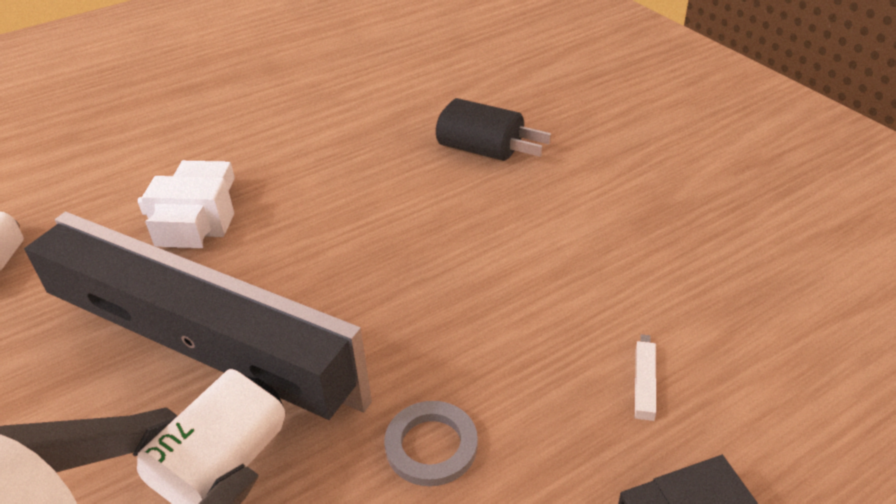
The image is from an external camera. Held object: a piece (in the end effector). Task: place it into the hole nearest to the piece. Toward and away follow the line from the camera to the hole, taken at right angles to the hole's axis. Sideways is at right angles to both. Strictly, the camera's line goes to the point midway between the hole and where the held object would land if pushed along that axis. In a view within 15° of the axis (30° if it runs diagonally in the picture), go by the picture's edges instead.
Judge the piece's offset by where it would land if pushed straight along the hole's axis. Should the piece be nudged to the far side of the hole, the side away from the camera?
No

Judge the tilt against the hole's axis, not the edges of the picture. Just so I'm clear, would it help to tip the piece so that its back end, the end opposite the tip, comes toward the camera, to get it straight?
No

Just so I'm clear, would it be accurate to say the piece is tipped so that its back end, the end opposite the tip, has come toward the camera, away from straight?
Yes

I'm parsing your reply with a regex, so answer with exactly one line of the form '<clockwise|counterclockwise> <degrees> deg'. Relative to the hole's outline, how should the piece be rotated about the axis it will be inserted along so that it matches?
counterclockwise 18 deg

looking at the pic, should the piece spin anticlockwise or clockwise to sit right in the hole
anticlockwise

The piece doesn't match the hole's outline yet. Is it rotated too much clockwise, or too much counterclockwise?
It's rotated too much clockwise.

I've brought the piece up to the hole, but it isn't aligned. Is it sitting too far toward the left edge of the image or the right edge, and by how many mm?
The left edge, 0.7 mm

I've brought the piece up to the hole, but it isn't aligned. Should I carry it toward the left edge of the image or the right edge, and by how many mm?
The right edge, 0.7 mm

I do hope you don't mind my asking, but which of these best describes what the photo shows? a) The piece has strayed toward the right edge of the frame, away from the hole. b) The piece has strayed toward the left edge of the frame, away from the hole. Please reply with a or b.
b

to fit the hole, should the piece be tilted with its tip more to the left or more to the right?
left
